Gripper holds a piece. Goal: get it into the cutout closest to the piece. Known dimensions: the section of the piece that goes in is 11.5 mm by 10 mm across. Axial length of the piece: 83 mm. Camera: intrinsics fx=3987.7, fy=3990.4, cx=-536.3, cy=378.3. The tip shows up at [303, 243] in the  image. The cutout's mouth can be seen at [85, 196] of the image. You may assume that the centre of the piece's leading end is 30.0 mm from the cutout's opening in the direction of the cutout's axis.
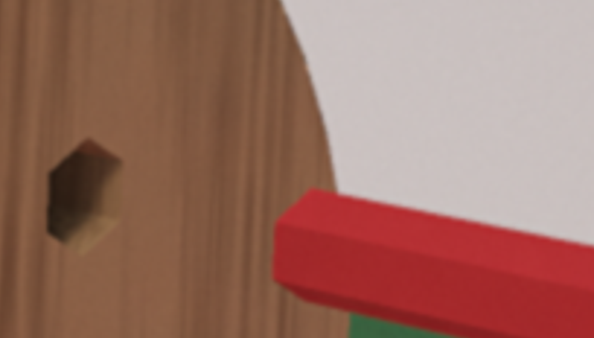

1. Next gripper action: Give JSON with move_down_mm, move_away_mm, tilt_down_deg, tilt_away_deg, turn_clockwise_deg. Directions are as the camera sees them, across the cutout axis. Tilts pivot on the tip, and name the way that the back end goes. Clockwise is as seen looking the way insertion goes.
{"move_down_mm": 0.1, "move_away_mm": -0.1, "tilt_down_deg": 0, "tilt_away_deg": 0, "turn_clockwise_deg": 0}
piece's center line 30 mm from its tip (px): [549, 297]
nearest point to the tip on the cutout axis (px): [302, 244]
